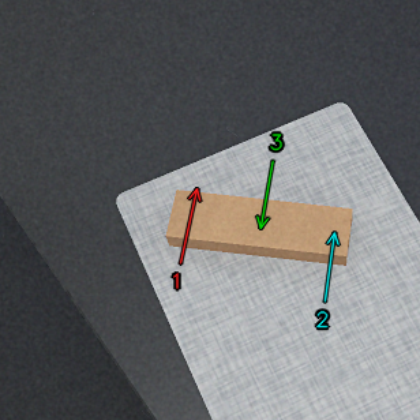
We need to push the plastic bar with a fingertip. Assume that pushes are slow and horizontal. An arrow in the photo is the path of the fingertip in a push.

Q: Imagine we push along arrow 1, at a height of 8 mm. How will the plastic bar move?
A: It slides, and turns clockwise by about 40° (seen from above).
